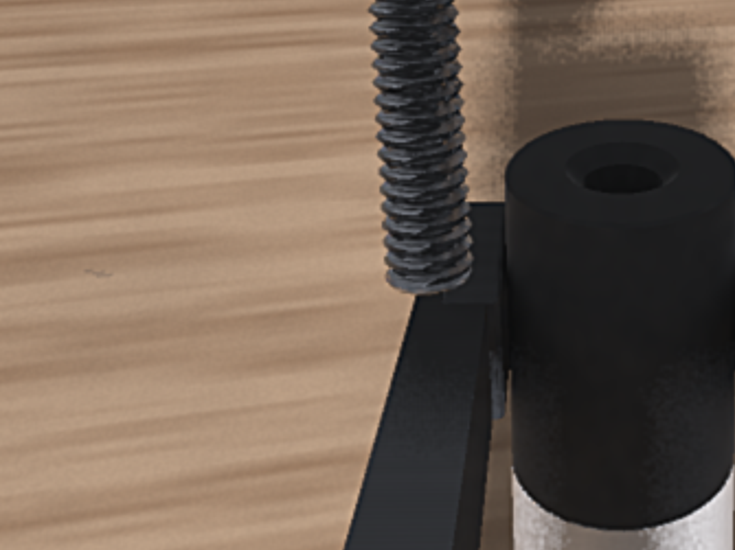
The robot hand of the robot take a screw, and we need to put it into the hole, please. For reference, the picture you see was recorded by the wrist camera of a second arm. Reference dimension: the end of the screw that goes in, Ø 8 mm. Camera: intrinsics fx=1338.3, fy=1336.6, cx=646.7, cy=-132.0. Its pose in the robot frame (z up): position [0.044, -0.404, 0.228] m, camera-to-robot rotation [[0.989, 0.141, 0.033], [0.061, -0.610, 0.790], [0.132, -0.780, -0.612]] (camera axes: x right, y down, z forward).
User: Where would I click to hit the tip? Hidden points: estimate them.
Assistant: [429, 276]
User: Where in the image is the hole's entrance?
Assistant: [622, 166]
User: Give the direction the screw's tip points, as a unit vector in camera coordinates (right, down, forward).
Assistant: [0.03, 0.99, 0.14]
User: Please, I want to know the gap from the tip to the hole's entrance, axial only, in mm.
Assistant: 1
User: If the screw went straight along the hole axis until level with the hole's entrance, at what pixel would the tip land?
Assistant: [430, 289]
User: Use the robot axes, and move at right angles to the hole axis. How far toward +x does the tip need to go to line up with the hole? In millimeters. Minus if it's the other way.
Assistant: 17
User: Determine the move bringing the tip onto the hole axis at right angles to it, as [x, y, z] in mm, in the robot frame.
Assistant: [16.7, 23.4, -7.8]
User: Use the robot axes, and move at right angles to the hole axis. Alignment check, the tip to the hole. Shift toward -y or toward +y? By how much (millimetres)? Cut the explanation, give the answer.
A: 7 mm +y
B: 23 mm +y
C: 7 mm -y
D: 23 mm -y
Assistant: B
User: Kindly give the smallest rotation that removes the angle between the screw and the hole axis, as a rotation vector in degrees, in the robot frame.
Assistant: [6, 2, 0]
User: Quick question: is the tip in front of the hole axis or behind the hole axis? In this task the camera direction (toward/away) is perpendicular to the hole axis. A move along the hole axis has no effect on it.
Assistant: in front
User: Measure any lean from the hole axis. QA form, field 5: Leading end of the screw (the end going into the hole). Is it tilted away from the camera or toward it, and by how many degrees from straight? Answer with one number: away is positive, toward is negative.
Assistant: -6°
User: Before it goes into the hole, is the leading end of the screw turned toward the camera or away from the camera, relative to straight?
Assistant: toward
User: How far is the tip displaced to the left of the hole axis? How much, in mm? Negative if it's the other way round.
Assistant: 19
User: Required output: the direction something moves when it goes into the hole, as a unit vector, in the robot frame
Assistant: [0.14, -0.41, -0.90]
